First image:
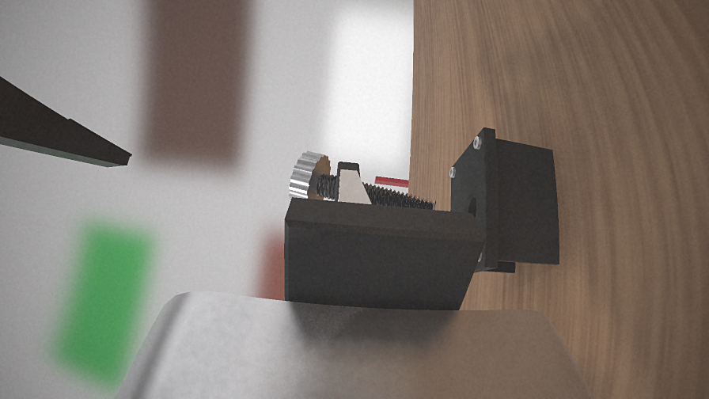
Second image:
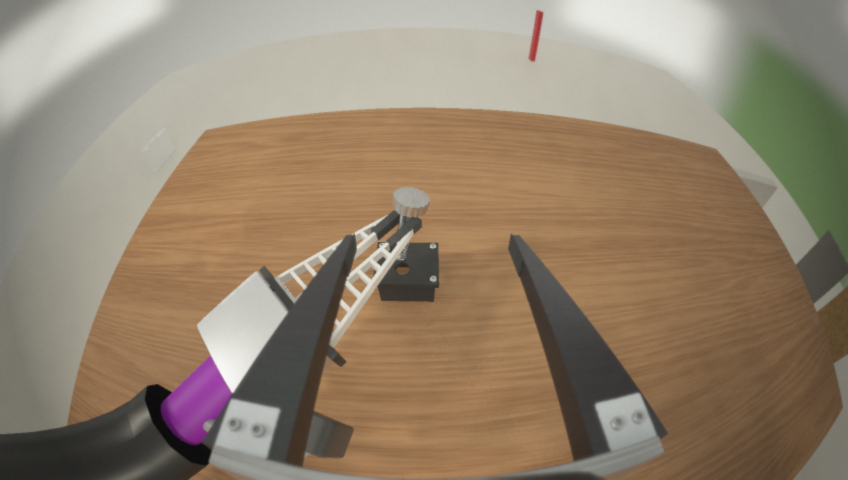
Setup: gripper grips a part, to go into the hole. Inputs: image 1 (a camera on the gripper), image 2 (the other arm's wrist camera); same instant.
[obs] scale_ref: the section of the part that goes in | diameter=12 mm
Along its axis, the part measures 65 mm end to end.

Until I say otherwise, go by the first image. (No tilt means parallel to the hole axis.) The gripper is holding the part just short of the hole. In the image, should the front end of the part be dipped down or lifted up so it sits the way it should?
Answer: up
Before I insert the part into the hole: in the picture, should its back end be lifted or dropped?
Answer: Dropped
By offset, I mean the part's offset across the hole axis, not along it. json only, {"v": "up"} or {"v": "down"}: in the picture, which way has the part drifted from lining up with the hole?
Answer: {"v": "down"}
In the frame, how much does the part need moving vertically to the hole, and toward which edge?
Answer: 2.6 mm, toward the top edge
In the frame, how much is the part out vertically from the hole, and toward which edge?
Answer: 2.6 mm, toward the bottom edge
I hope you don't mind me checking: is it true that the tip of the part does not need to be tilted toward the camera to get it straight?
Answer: Yes
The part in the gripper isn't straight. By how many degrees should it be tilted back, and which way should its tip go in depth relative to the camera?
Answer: 13°, tip away from the camera
